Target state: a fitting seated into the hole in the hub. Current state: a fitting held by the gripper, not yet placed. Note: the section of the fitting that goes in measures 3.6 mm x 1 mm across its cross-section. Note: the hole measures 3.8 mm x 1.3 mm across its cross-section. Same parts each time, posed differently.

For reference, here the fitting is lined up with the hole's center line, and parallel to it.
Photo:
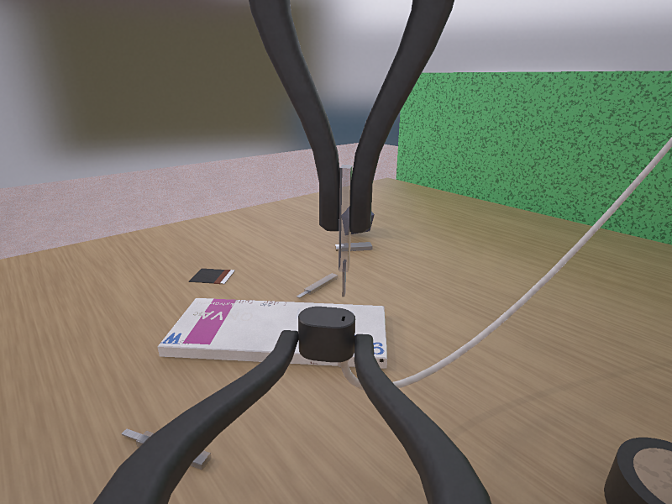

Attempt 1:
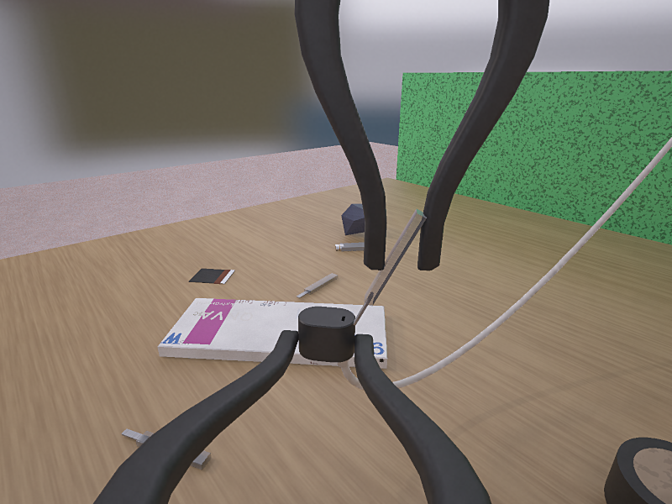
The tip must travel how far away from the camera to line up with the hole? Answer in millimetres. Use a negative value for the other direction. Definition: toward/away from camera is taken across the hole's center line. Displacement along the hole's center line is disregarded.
5
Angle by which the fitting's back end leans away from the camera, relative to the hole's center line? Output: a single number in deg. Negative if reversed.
-1
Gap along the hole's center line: 1 mm

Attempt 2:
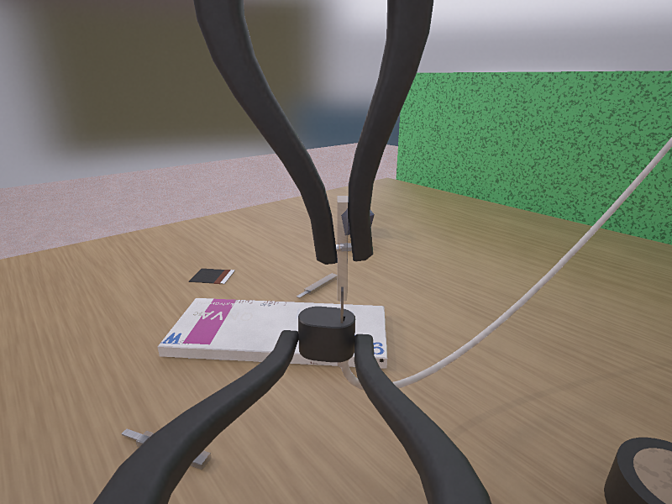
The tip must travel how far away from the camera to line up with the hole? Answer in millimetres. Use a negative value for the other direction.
3
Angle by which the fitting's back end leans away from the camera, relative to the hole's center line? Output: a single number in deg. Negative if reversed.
-4
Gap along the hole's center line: 1 mm

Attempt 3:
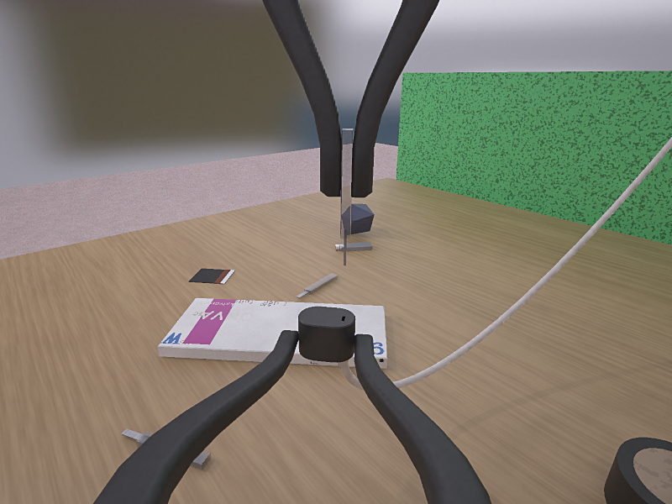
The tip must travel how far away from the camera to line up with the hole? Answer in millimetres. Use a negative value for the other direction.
-2
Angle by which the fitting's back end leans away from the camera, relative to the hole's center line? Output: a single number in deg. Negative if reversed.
0
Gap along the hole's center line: 24 mm

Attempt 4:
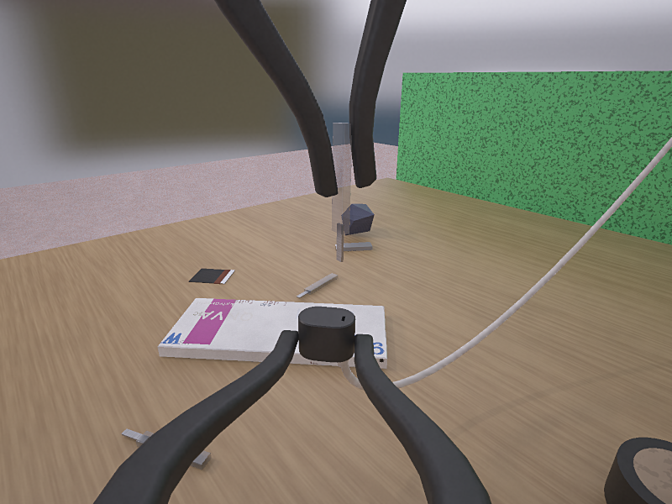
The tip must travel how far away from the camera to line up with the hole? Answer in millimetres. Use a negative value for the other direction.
-1
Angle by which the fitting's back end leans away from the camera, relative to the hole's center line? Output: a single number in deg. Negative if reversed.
2
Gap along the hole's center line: 26 mm

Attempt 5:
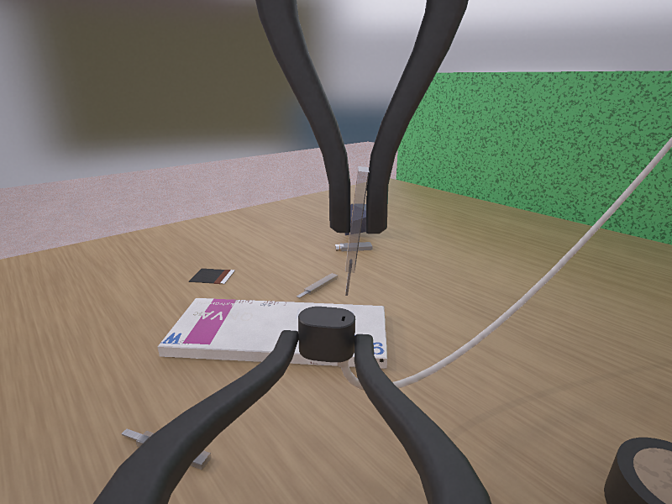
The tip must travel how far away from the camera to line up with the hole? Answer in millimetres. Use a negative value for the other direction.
-2
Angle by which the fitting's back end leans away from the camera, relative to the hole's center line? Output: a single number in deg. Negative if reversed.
-4
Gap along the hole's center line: 11 mm

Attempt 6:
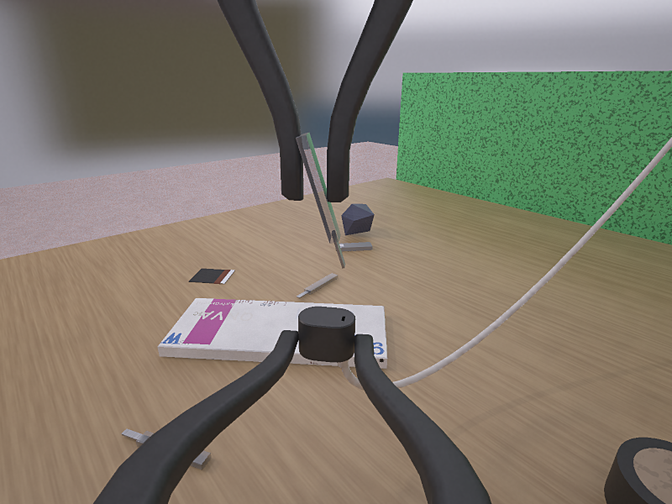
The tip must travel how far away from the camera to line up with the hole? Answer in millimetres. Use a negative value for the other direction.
1
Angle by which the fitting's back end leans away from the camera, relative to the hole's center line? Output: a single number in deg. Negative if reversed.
-2
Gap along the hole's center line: 24 mm

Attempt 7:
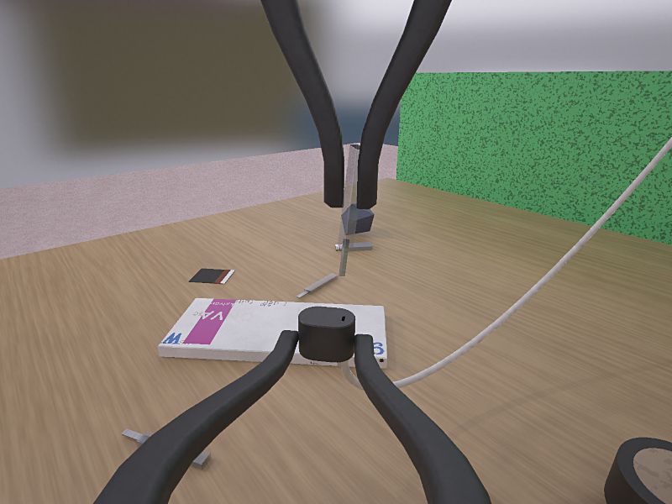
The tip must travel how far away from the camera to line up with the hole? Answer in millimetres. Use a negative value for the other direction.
-1
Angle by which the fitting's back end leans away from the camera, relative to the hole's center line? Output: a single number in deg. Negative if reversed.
20
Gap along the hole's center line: 19 mm
